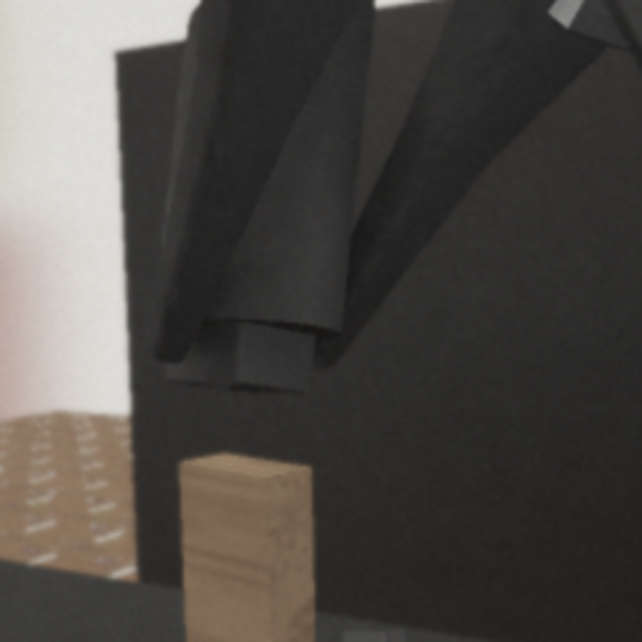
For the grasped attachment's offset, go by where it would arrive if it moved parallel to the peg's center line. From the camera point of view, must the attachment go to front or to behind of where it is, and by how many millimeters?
To front, 12.3 mm
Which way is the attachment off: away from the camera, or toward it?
away
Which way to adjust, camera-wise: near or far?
Near.
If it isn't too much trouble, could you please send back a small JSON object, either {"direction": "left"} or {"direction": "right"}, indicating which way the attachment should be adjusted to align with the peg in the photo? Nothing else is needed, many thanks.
{"direction": "right"}
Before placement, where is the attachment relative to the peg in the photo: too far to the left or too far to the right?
It's too far to the left.
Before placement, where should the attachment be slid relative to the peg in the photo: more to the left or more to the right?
It should be slid more to the right.
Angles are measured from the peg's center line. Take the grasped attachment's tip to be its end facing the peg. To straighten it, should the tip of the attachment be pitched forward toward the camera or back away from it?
The tip should be pitched back away from the camera.
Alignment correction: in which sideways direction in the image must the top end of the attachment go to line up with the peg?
Left
